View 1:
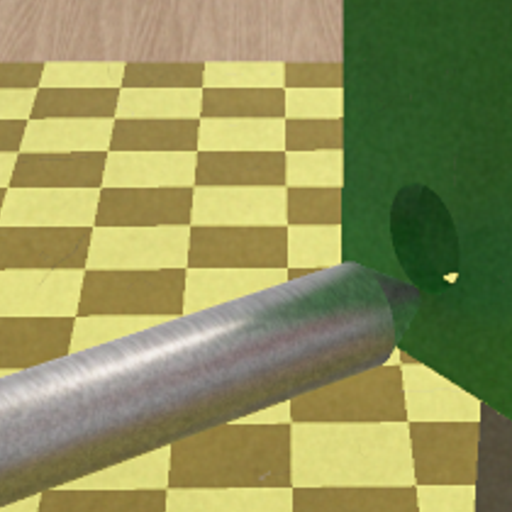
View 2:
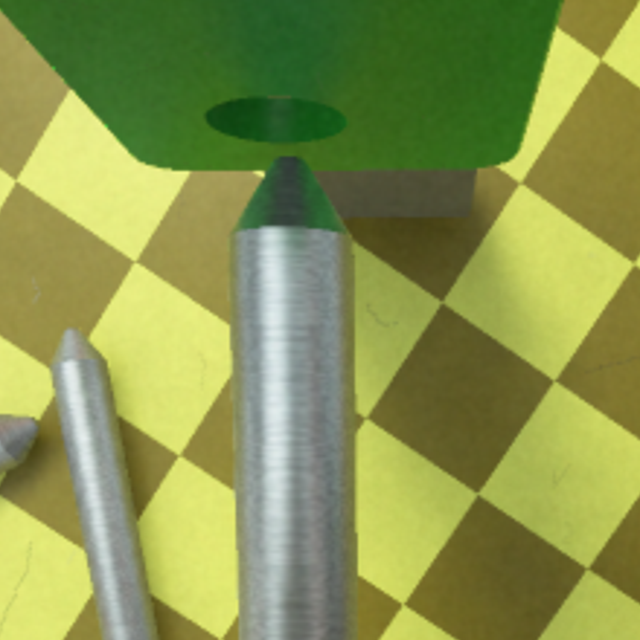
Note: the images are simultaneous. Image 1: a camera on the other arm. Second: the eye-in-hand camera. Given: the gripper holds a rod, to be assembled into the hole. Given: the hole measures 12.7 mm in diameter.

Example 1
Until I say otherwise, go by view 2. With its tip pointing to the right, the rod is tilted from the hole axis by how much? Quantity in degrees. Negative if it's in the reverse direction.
0
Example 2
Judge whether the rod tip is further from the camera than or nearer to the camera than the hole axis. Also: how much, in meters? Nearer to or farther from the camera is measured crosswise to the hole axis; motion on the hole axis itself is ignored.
Further, 0.0065 m
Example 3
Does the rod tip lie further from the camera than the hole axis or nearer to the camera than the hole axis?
Further
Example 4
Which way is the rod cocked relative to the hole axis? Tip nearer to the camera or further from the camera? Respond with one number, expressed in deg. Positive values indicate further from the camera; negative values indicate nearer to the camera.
-1
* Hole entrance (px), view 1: (424, 239)
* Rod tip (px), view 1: (413, 296)
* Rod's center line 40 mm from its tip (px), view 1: (109, 404)
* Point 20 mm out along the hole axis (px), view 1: (278, 285)
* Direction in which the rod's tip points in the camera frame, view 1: [0.80, -0.37, 0.47]
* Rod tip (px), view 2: (289, 160)
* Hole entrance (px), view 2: (276, 121)
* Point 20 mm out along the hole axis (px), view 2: (282, 349)
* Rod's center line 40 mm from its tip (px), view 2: (297, 573)
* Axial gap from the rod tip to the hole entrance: 0.0015 m
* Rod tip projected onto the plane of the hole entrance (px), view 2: (289, 143)
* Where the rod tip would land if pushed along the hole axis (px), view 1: (423, 293)
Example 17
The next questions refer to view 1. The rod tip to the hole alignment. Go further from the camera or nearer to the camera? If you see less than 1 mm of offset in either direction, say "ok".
Nearer
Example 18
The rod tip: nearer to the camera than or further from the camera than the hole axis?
Further
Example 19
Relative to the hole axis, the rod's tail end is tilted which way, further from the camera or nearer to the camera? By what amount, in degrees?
Further, 1 degree
